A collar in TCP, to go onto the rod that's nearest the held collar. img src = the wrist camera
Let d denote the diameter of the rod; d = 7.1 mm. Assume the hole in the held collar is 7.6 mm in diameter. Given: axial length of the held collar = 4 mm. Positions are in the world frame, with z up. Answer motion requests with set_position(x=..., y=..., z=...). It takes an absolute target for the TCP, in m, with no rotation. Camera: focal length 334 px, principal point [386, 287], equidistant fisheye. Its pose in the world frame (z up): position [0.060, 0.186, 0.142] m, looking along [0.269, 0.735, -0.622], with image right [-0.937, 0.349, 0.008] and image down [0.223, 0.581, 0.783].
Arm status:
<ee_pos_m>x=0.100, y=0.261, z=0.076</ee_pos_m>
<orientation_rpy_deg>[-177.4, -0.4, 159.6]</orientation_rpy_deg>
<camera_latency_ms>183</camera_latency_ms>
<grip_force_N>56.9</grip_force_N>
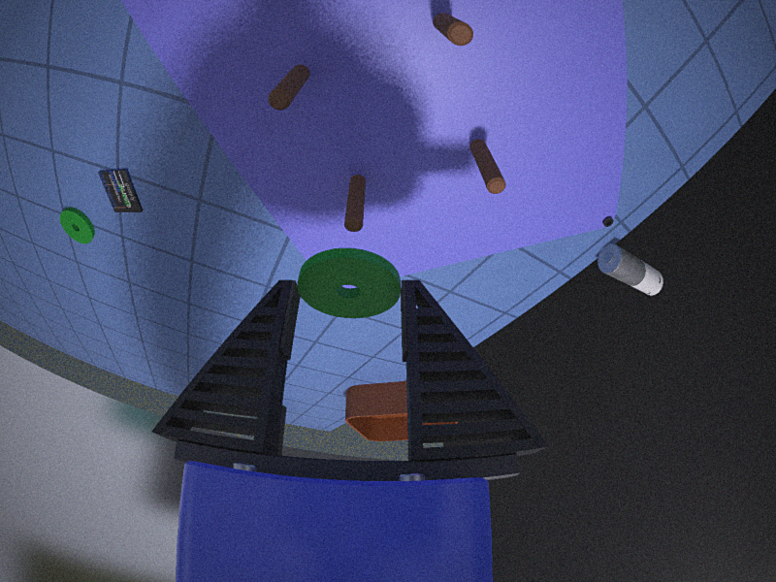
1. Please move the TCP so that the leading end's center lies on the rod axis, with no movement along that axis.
set_position(x=0.099, y=0.258, z=0.076)
